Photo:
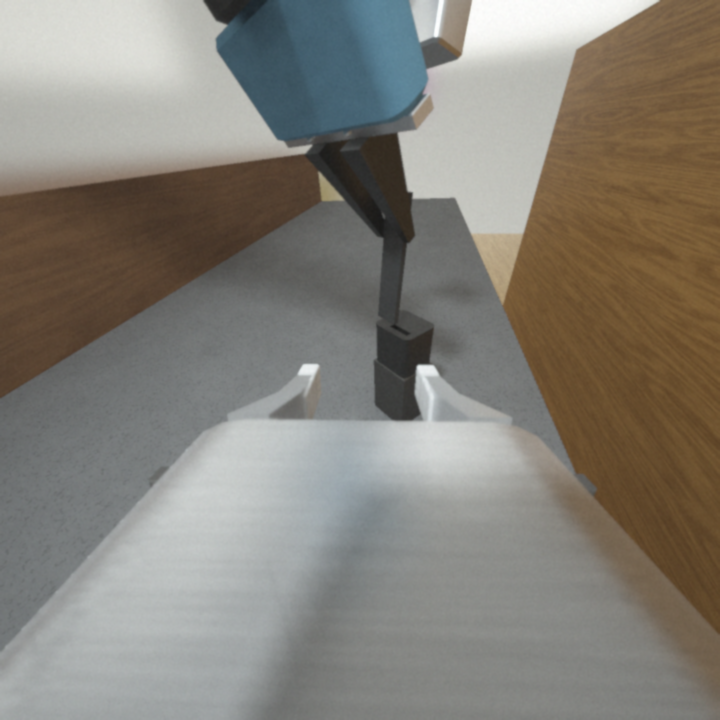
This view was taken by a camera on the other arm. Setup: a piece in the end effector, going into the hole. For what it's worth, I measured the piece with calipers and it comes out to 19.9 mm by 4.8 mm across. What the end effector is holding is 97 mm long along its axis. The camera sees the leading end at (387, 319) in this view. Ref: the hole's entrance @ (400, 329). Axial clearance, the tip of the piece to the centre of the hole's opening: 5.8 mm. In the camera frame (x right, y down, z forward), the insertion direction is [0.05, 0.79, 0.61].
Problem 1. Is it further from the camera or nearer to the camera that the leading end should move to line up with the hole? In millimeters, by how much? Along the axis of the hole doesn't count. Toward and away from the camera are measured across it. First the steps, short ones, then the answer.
Leading end at (387, 319), hole at (400, 329)
Gap along the axis ≈ 5.8 mm
Pushed straight in, it lands at (387, 325)
Its miss has a component of 4.6 px further from the camera
Scale that way ≈ 0.61 px/mm
Offset = 4.6 / 0.61 = 7.5 mm
Answer: nearer, 7.5 mm
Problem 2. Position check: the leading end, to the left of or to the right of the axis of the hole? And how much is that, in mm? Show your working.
Leading end at (387, 319), hole at (400, 329)
Gap along the axis ≈ 5.8 mm
Pushed straight in, it lands at (387, 325)
Its miss has a component of 12.7 px to the left
Scale that way ≈ 1.16 px/mm
Offset = 12.7 / 1.16 = 10.9 mm
Answer: left, 10.9 mm
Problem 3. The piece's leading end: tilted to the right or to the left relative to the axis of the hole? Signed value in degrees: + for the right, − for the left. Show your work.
Leading end at (387, 319)
50 mm back along its center line: (393, 261)
If it were straight, that would be at (388, 261)
The difference has a component of 4.7 px to the right
At about 1.32 px/mm, that's 4.7 / 1.32 = 3.6 mm
Its top leans asin(3.6 / 50) = 4° that way, so its leading end points to the left
Answer: -4
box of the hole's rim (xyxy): [389, 324, 411, 336]
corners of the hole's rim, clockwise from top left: (389, 326), (394, 324), (411, 333), (406, 336)
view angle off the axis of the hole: 58°
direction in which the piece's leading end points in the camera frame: [-0.02, 0.80, 0.61]
